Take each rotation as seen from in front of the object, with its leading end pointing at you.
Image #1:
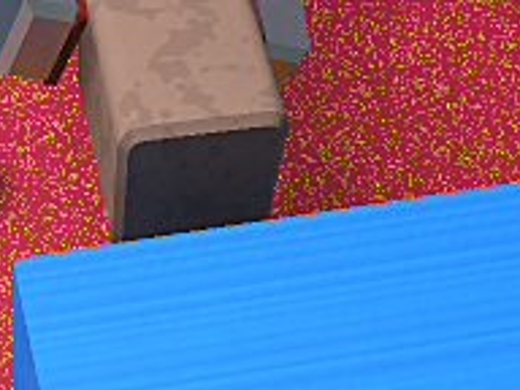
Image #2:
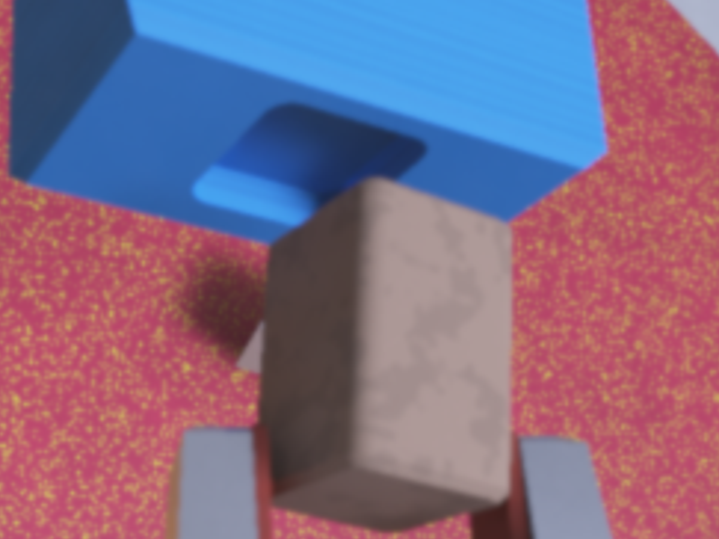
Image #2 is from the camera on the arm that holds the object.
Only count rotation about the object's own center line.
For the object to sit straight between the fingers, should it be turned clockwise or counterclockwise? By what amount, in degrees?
Clockwise, 22°
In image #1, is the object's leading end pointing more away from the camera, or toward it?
Toward
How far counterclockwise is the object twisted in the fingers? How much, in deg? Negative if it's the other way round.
22
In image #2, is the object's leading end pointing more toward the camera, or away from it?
Away
